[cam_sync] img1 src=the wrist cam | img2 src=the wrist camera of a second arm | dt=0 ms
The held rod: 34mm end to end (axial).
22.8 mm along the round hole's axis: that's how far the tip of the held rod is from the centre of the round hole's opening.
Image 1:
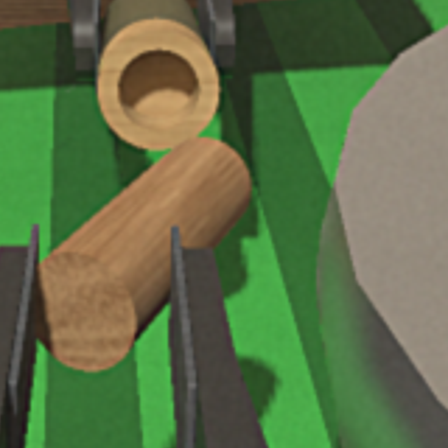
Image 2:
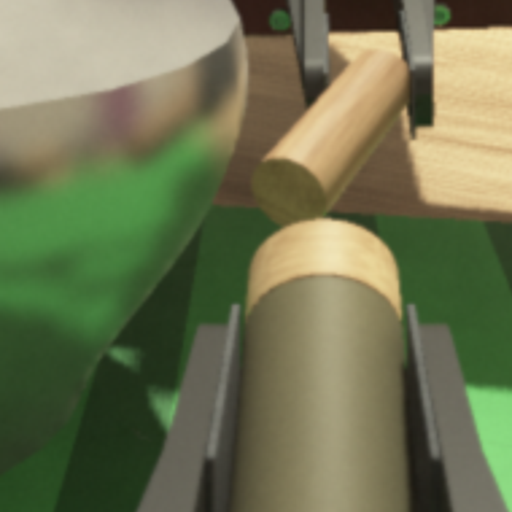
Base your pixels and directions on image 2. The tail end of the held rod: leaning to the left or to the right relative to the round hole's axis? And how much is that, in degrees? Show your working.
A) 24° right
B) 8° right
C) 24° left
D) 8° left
Tip at (288, 194)
30 mm back along its center line: (373, 90)
If it were straight, that would be at (294, 76)
The difference has a component of 79.6 px to the right
At about 6.49 px/mm, that's 79.6 / 6.49 = 12.3 mm
Its tail end leans asin(12.3 / 30) = 24° that way, so its tip points to the left
So: A
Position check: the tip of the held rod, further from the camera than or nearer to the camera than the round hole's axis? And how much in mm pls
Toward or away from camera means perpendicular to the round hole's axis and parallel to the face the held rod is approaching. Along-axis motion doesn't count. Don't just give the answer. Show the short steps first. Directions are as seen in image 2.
Image 2: tip at (288, 194), round hole at (323, 280)
Image 1: tip at (206, 183), round hole at (158, 90)
Let g be the gap along the axis, d the offset away from image 2's camera, and s the offset to the right in image 2
s ≈ -4.4 mm
In image 2 it looks 10.8 mm out along the axis: 0.65 g - 0.76 d - 0.02 s = 10.8
In image 1 it looks 11.3 mm out along the axis: 0.24 g + 0.96 d - 0.11 s = 11.3
Solving: g = 22.9 mm, d = 5.5 mm
So: Further, 5.5 mm
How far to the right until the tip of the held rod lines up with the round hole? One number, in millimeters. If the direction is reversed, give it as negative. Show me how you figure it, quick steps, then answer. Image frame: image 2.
Tip at (288, 194), round hole at (323, 280)
Gap along the axis ≈ 22.8 mm
Pushed straight in, it lands at (282, 317)
Its miss has a component of 39.6 px to the left
Scale that way ≈ 9.04 px/mm
Offset = 39.6 / 9.04 = 4.4 mm
So: 4.4
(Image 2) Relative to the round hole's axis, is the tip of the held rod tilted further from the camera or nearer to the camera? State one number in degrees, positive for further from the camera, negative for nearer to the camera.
-1
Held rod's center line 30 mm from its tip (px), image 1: (96, 294)
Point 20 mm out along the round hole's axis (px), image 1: (165, 131)
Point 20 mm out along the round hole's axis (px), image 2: (323, 172)
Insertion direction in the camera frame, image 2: [0.00, 0.43, -0.90]
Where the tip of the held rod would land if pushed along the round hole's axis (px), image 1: (192, 128)
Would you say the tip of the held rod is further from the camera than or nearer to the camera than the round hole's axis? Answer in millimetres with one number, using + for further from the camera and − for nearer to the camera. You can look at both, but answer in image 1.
6.1
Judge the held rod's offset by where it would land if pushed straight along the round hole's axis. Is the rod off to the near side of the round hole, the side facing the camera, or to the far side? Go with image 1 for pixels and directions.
far
